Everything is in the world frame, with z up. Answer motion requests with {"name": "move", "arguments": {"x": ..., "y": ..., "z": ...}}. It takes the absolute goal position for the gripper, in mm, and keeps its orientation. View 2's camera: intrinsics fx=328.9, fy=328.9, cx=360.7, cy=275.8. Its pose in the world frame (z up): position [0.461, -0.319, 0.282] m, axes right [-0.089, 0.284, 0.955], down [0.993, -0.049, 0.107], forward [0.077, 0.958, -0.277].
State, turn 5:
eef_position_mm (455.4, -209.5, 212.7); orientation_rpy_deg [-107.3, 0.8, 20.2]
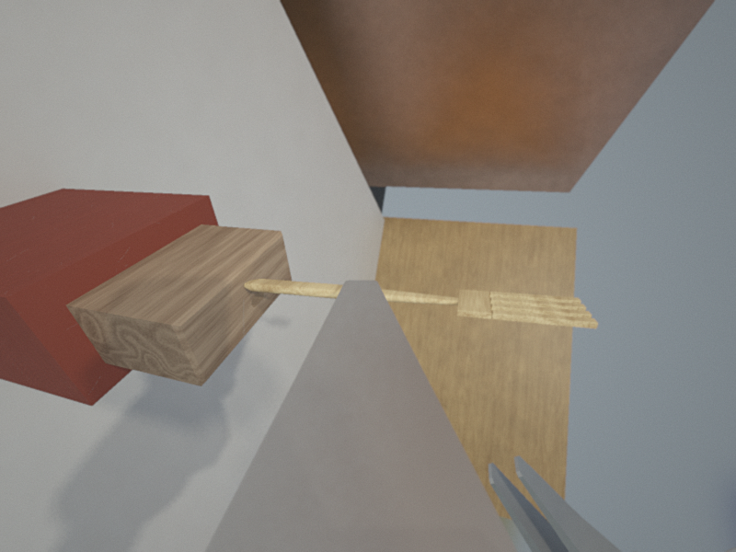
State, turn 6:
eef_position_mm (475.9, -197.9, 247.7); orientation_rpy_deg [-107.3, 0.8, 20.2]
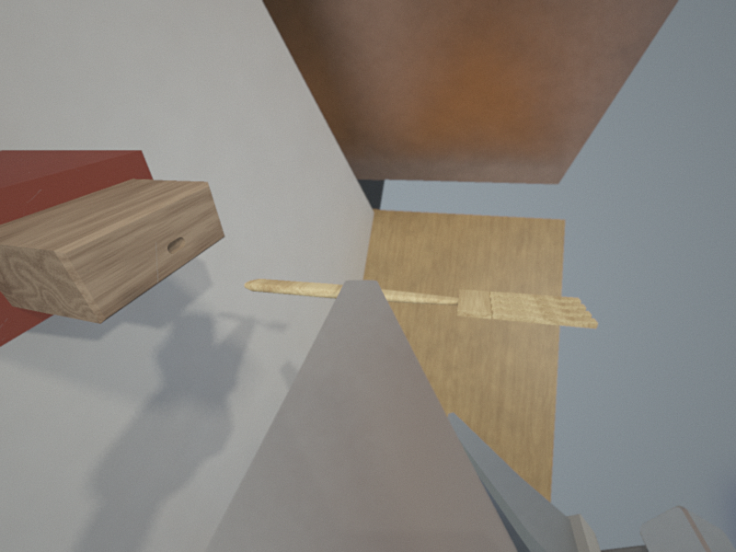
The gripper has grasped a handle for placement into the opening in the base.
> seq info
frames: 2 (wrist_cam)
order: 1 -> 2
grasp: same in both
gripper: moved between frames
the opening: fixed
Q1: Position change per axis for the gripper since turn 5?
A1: (20.5, 11.6, 35.0)

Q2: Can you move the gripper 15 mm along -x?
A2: {"name": "move", "arguments": {"x": 460.9, "y": -197.9, "z": 247.7}}
